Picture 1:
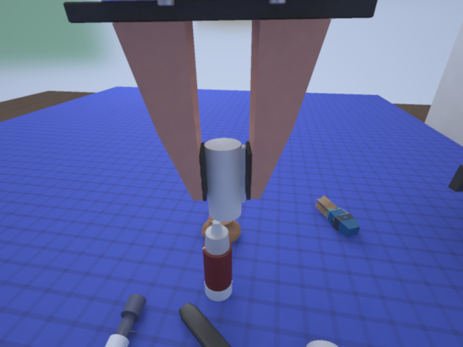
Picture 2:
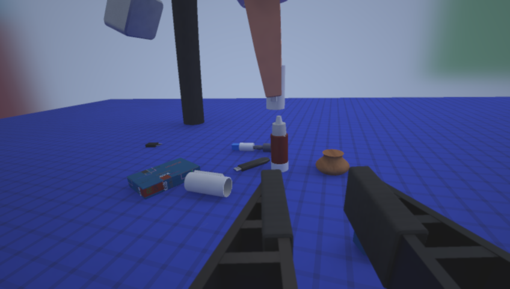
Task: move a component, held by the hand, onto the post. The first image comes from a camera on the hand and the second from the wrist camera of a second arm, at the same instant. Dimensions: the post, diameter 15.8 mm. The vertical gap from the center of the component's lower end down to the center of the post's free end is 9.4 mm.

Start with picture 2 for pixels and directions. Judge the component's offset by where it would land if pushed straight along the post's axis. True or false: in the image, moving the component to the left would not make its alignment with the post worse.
False
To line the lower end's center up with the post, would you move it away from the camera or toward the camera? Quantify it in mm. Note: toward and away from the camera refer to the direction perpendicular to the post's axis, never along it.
5.2 mm away
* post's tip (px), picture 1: (216, 221)
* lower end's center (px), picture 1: (225, 212)
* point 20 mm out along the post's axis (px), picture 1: (215, 194)
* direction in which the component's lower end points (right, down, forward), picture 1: [0.02, 0.89, 0.45]
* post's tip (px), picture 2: (278, 116)
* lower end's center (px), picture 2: (275, 108)
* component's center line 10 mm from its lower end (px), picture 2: (275, 98)
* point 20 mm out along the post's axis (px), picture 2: (278, 97)
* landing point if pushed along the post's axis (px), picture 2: (275, 117)
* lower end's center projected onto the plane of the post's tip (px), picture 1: (225, 225)
